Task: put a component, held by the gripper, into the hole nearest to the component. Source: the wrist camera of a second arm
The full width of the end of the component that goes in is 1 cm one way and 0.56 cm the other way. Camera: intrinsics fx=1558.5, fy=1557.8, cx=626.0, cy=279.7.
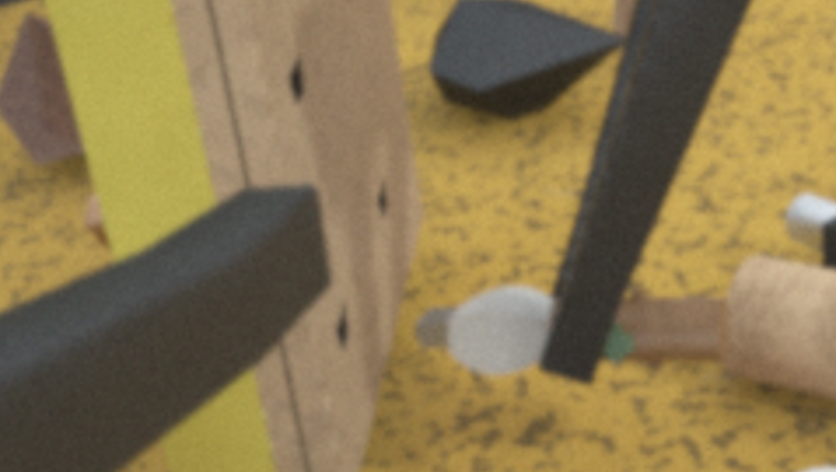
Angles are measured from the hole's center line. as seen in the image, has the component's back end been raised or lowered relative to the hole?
it's been lowered.

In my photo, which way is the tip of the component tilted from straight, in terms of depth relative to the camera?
Away from the camera
